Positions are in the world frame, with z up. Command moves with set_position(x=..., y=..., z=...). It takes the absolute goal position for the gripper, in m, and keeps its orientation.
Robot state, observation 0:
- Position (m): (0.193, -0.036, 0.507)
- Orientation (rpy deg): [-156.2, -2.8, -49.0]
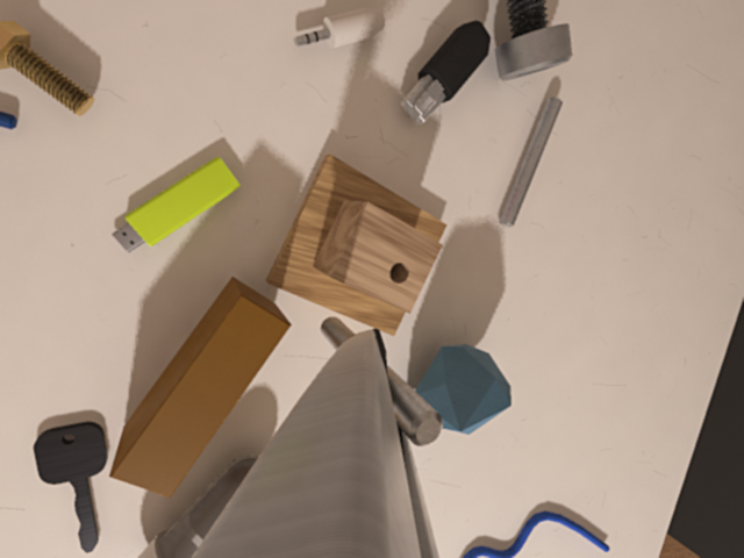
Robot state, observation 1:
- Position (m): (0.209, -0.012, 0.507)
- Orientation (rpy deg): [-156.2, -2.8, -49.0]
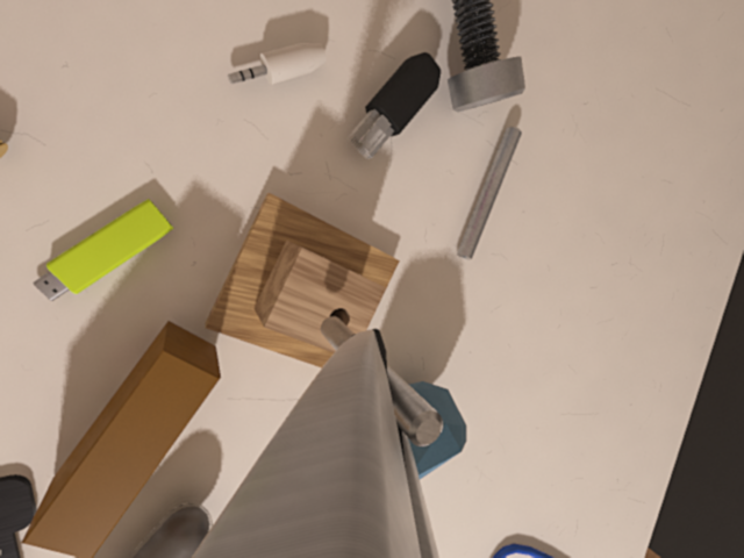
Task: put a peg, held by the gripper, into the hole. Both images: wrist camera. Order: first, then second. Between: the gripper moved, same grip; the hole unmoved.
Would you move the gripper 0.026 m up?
set_position(x=0.209, y=-0.012, z=0.533)
